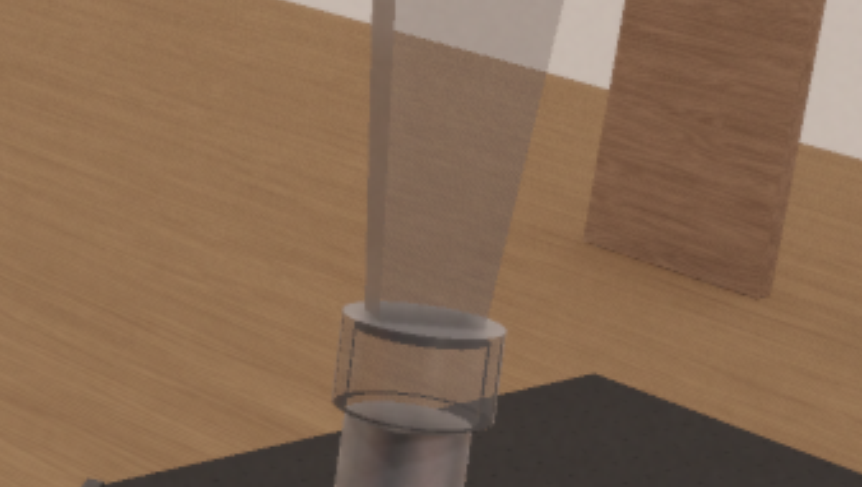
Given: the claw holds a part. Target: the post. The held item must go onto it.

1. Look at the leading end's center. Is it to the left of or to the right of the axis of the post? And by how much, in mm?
0.5 mm right
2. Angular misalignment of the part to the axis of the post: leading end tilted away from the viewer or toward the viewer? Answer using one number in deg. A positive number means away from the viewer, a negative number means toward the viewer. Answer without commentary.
0
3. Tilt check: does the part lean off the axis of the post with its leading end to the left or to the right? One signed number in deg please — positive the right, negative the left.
0
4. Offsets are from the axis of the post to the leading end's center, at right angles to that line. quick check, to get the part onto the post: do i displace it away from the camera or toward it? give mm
away from the camera, 5.9 mm
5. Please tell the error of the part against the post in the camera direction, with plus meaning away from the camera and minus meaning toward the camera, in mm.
-5.9 mm
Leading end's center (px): [412, 411]
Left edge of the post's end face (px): [345, 409]
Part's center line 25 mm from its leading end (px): [430, 272]
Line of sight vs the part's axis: 77 deg
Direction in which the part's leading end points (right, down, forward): [-0.12, 0.99, 0.07]
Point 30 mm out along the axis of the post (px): [430, 254]
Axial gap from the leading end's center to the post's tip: 2.8 mm
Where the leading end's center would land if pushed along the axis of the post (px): [410, 426]
